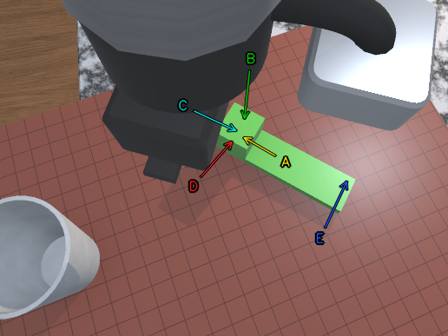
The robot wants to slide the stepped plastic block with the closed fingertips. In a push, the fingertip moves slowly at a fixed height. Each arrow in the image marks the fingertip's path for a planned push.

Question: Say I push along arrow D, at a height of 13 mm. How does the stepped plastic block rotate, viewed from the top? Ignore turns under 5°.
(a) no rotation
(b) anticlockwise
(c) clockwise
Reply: c
